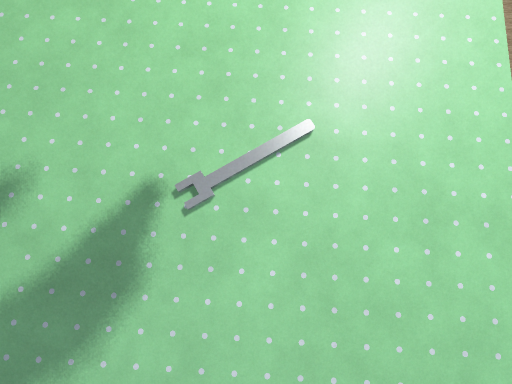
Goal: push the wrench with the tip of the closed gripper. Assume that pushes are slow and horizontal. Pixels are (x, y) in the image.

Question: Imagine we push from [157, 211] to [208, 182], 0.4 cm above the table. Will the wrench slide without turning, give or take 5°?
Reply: Yes.
